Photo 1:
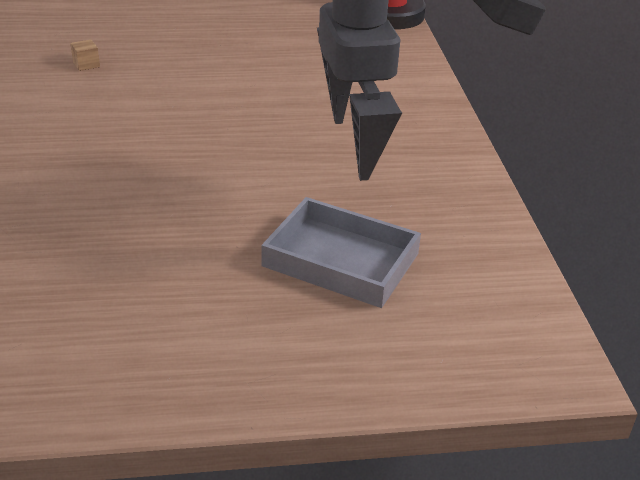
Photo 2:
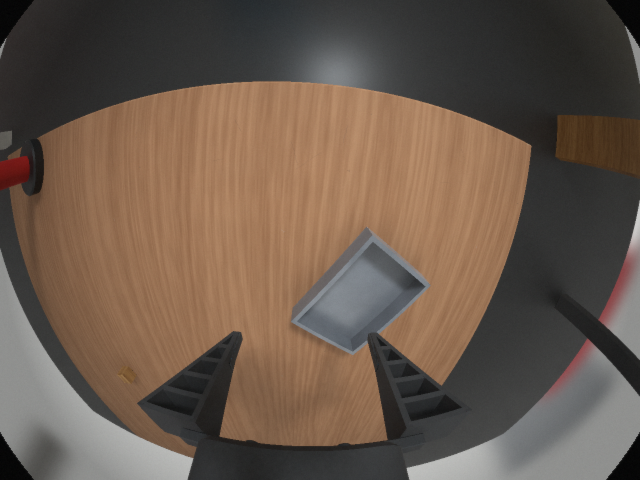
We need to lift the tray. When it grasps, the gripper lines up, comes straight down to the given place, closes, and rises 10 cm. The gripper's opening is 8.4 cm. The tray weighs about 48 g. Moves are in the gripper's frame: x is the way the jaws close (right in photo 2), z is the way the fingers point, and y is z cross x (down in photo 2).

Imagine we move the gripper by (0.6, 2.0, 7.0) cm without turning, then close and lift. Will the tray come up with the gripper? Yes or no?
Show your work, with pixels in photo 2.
Open fingertips: (269, 300) and (357, 300)
Their height above the table: 0.7 cm
Way in: clear.
The fingers overlap it by 1.5 cm from their tips.
Width at the pads: 1.1 cm
Once gripped, the pads press on it head-on.
Weight: about 48 g
Center of mass: (359, 296), 5.2 cm horizontally from the middle of where it's gripped
The pads can hold that.
Answer: Yes

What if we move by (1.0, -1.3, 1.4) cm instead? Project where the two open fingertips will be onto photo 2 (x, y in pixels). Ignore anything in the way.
(257, 308) and (379, 307)

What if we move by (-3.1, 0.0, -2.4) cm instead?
(188, 354) and (322, 366)
